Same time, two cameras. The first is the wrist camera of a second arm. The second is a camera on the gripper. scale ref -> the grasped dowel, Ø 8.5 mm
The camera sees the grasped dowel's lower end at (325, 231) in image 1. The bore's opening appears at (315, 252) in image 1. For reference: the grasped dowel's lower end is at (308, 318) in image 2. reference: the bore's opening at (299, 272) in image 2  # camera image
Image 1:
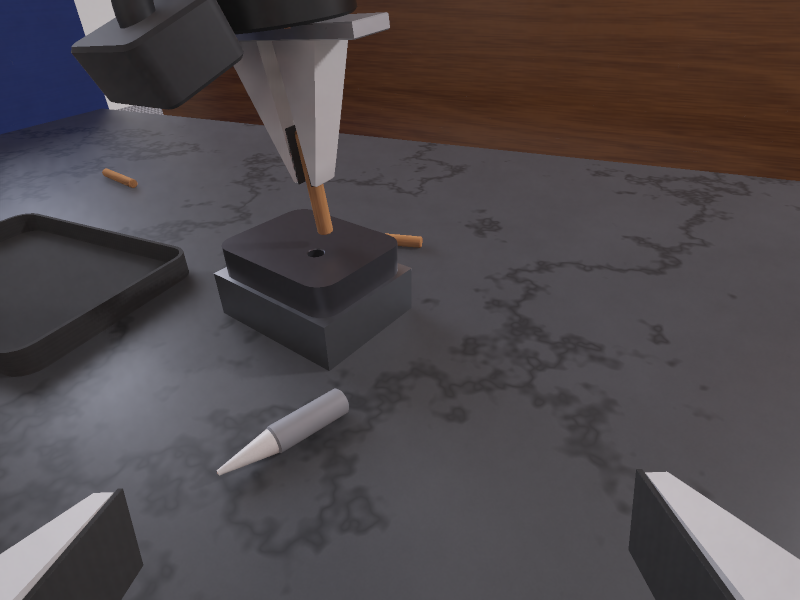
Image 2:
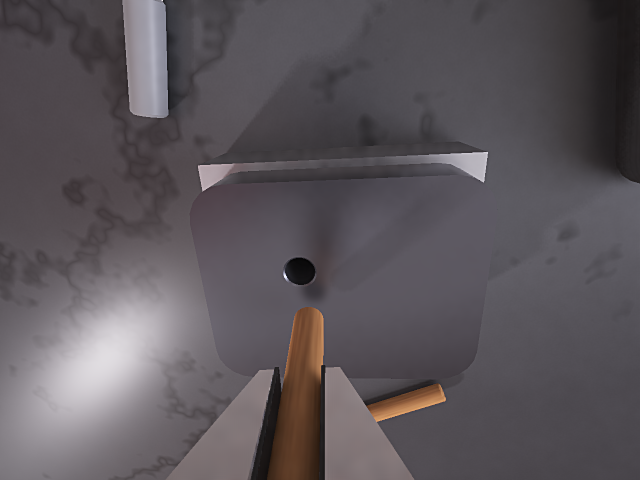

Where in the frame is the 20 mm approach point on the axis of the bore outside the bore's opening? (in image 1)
(311, 219)

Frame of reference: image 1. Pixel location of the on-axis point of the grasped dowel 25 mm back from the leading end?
(316, 189)

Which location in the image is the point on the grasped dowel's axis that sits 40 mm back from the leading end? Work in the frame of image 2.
(298, 433)

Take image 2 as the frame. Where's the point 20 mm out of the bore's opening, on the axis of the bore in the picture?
(289, 310)

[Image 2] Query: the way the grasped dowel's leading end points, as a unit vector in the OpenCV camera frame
[0.02, -0.30, 0.95]

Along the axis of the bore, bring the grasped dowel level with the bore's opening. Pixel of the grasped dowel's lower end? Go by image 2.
(311, 305)

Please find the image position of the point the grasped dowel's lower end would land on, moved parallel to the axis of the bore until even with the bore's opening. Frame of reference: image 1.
(326, 243)

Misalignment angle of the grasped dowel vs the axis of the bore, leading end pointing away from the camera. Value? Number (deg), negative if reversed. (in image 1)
1

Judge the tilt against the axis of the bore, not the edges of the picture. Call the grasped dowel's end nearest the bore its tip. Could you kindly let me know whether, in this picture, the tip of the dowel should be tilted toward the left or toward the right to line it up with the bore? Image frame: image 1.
The tip should be tilted toward the left.

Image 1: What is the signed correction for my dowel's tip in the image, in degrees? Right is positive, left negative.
-6°

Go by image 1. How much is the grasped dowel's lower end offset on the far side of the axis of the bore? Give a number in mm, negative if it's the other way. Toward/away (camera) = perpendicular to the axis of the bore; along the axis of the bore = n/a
9.6

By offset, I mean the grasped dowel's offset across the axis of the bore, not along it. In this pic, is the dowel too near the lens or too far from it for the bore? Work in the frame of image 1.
Too far

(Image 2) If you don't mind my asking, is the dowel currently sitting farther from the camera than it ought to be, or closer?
farther
